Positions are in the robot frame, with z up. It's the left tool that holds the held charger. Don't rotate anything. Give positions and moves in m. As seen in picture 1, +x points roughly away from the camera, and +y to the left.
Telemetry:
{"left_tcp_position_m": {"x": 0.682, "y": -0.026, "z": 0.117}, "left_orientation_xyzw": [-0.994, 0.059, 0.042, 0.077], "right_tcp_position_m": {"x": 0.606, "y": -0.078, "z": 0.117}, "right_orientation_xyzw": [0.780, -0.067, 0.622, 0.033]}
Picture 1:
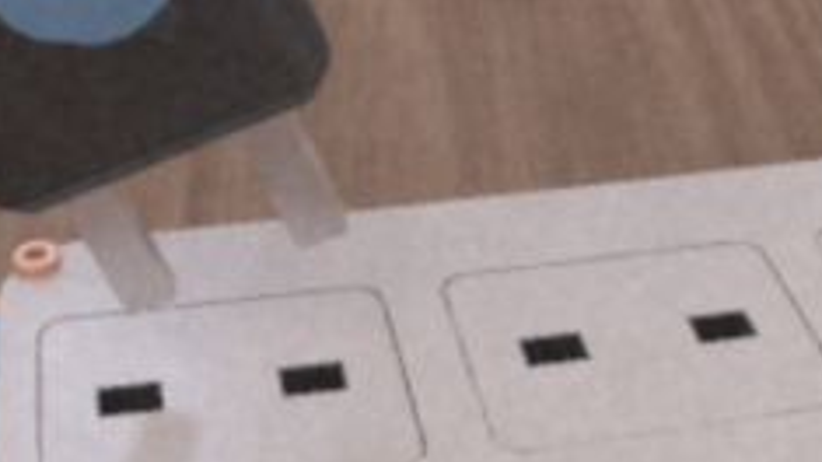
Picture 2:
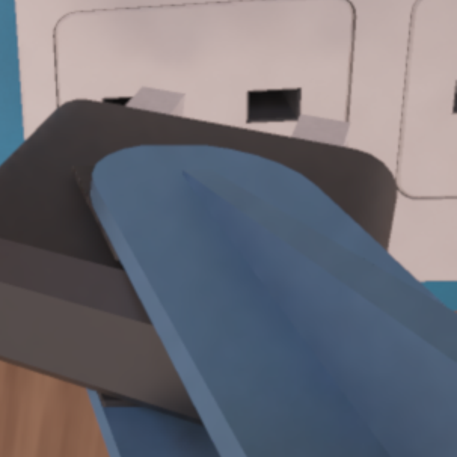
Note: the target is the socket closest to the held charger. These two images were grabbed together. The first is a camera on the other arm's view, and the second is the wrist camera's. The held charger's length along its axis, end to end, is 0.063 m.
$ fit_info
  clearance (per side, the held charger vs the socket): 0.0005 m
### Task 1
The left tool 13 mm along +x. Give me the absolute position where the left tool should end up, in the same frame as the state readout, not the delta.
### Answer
{"x": 0.695, "y": -0.026, "z": 0.117}

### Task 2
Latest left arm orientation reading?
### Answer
[-0.994, 0.059, 0.042, 0.077]

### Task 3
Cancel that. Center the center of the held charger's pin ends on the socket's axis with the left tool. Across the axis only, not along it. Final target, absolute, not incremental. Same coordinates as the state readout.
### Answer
{"x": 0.677, "y": -0.023, "z": 0.117}
